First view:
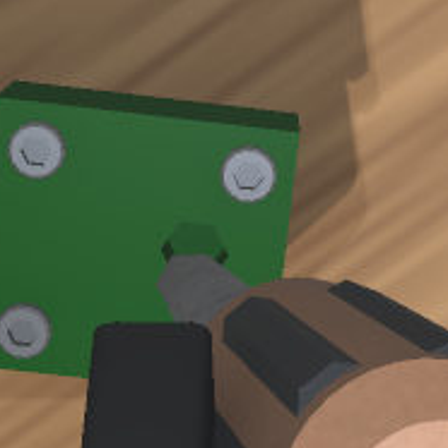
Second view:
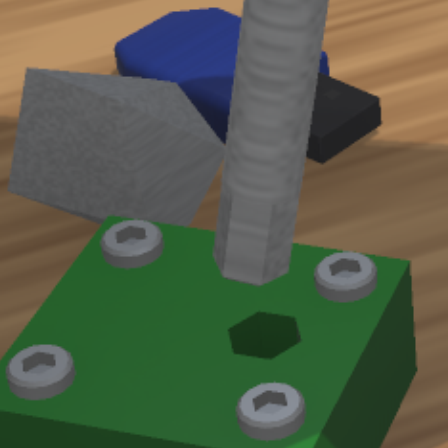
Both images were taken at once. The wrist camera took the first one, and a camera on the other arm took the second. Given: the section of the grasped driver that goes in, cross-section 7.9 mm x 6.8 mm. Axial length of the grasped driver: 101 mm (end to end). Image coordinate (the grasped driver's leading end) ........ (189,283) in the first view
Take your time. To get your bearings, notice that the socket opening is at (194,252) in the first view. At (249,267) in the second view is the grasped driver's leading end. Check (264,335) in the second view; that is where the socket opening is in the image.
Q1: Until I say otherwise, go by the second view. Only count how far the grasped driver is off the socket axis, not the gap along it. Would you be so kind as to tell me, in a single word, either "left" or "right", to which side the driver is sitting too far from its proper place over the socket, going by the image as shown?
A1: left
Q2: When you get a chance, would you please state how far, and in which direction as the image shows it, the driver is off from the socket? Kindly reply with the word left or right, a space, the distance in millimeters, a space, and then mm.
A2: left 0.7 mm
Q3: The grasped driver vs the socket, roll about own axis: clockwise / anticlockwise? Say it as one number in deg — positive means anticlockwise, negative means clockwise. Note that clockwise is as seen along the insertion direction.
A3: 6.8
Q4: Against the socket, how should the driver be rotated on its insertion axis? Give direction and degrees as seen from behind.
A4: Clockwise 6.8°
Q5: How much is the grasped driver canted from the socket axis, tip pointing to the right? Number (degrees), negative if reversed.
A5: -12.1
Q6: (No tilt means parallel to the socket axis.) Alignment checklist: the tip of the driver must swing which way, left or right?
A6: right
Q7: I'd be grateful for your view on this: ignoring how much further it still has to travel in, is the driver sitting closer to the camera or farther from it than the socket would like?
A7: closer
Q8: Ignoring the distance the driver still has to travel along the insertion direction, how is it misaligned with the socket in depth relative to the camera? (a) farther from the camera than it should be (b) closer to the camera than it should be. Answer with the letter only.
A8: b
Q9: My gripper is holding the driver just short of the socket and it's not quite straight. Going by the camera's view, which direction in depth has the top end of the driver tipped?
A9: Away from the camera
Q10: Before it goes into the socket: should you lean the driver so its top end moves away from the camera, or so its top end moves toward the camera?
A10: toward
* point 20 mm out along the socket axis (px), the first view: (187,293)
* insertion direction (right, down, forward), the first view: [-0.01, -0.30, 0.95]
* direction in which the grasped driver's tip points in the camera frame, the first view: [-0.20, -0.19, 0.96]
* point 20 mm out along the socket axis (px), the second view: (246,178)
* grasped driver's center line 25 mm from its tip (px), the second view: (279,50)
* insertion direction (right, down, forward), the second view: [0.01, 0.82, 0.57]
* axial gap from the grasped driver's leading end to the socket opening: 9.9 mm
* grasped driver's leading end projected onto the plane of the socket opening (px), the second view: (259,343)
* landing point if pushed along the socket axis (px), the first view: (192,263)
